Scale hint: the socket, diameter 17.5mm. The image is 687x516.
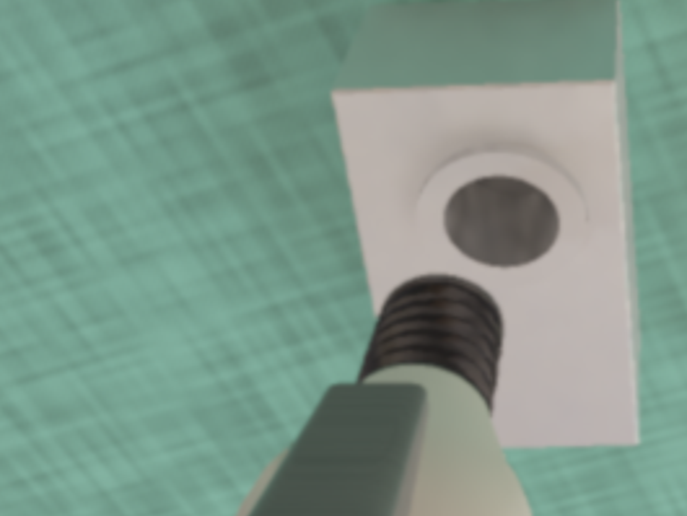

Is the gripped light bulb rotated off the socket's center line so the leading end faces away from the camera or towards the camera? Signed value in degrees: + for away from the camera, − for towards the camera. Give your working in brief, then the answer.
If it were straight, the gripped light bulb would be seen about 46° from end-on
It's seen about 42° from end-on
Its rear end leans 46 - 42 = 4° towards the camera, so its leading end points away from the camera
=> 4

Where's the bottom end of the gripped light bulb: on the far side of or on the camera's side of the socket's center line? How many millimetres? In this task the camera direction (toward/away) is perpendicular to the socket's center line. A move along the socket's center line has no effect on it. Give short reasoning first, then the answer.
Leading end at (442, 322), socket at (501, 222)
Gap along the axis ≈ 21.7 mm
Pushed straight in, it lands at (466, 212)
Its miss has a component of 3.7 px towards the camera
Scale that way ≈ 5.31 px/mm
Offset = 3.7 / 5.31 = 0.7 mm
=> camera's side, 0.7 mm

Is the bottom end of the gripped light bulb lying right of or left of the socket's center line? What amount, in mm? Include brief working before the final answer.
Leading end at (442, 322), socket at (501, 222)
Gap along the axis ≈ 21.7 mm
Pushed straight in, it lands at (466, 212)
Its miss has a component of 36.0 px left
Scale that way ≈ 6.76 px/mm
Offset = 36.0 / 6.76 = 5.3 mm
=> left, 5.3 mm

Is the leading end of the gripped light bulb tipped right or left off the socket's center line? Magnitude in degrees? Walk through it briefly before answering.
Leading end at (442, 322)
10 mm back along its center line: (428, 378)
If it were straight, that would be at (428, 382)
The difference has a component of 1.0 px left
At about 8.21 px/mm, that's 1.0 / 8.21 = 0.1 mm
Its rear end leans asin(0.1 / 10) = 1° that way, so its leading end points right
=> right, 1°

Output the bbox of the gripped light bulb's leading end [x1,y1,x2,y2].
[383, 274, 501, 368]
